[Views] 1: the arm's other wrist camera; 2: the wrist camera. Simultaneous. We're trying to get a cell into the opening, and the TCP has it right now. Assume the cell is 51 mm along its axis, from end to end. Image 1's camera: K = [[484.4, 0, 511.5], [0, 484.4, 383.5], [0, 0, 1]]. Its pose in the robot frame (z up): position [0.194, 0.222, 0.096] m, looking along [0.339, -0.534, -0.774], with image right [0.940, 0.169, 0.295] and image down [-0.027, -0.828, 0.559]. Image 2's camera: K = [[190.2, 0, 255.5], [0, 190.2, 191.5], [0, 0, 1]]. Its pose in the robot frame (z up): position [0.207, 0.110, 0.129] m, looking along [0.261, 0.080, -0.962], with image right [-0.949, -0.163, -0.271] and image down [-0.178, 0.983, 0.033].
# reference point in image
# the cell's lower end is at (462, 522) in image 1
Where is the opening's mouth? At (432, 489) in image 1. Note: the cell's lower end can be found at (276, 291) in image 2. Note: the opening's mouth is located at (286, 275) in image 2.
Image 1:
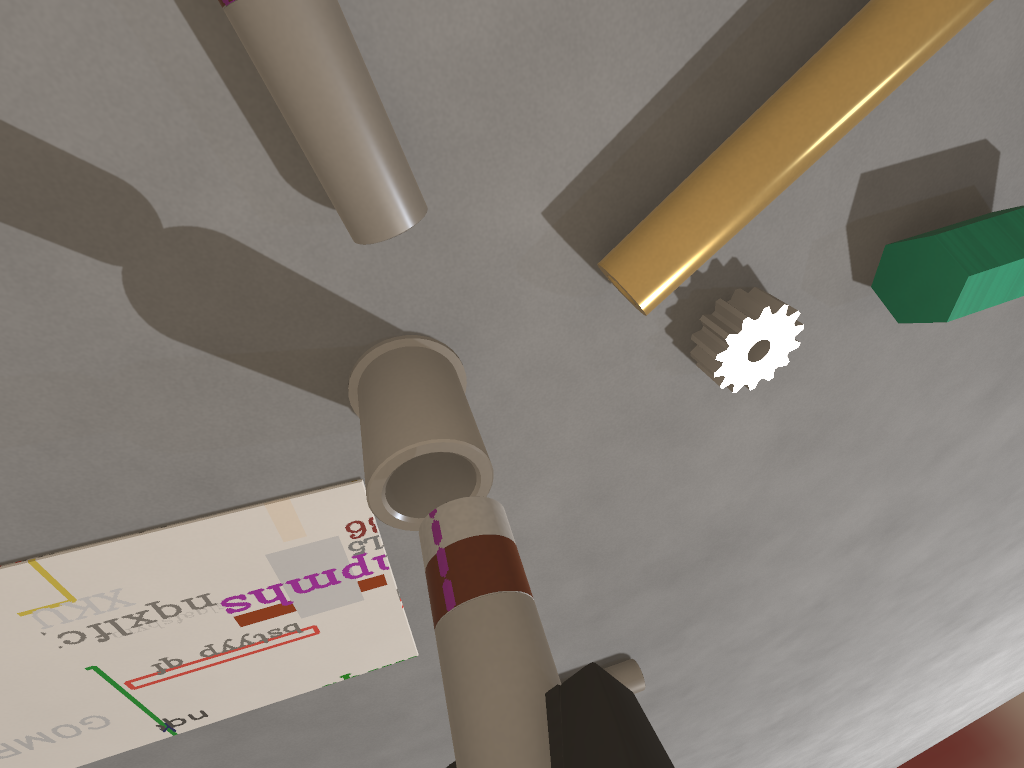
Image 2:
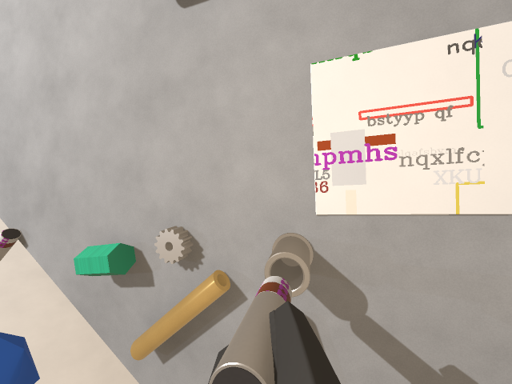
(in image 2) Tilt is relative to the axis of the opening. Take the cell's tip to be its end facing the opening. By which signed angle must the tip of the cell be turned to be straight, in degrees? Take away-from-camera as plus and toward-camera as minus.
-5°
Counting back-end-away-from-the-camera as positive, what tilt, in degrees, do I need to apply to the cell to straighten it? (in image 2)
5 degrees
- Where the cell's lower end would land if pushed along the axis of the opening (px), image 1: (449, 474)
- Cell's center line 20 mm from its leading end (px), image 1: (493, 648)
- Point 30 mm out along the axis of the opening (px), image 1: (470, 651)
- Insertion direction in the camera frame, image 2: [0.27, -0.03, 0.96]
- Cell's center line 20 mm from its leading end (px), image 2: (267, 316)
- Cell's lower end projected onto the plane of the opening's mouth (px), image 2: (279, 279)
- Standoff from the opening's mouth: 11.2 mm
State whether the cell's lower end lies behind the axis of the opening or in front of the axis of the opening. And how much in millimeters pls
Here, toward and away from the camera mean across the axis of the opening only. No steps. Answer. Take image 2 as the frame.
3.7 mm behind
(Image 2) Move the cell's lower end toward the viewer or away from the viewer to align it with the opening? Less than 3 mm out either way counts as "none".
Toward
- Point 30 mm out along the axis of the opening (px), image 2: (276, 313)
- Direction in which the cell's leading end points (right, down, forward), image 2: [0.25, 0.06, 0.97]
